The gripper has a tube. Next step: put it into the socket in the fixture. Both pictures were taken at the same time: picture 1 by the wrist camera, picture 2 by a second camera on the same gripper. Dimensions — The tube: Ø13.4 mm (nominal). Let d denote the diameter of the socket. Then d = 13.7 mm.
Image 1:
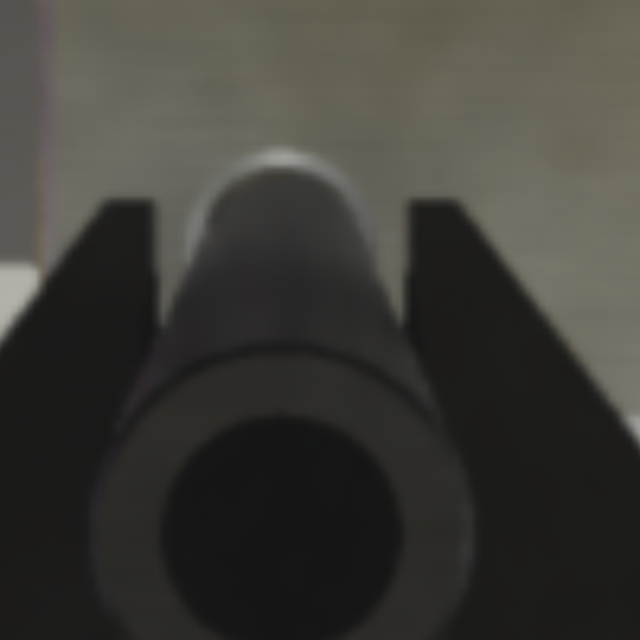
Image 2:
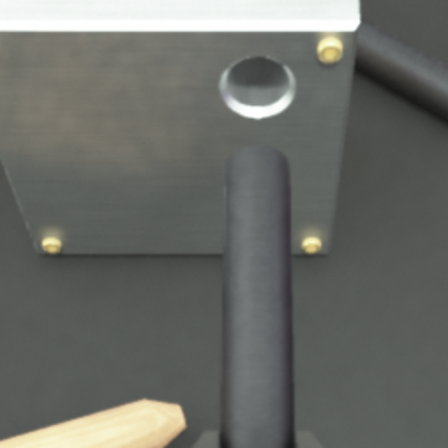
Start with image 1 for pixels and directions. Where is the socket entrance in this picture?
[280, 247]
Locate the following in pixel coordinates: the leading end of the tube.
[281, 267]
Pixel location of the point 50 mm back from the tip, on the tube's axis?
[281, 332]
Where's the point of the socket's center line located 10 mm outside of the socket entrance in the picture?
[280, 255]
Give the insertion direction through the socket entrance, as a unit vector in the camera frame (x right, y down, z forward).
[0.00, -0.11, 0.99]
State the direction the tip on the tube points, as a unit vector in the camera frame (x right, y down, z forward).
[0.00, -0.11, 0.99]
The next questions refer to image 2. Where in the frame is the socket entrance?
[257, 87]
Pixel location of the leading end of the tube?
[257, 169]
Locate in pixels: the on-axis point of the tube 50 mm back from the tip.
[257, 386]
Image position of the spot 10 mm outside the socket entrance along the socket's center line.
[257, 124]
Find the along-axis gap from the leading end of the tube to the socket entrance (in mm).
21.9 mm
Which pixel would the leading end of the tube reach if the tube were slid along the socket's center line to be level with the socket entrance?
[257, 87]
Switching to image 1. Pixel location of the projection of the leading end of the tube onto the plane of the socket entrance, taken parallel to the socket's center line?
[281, 247]
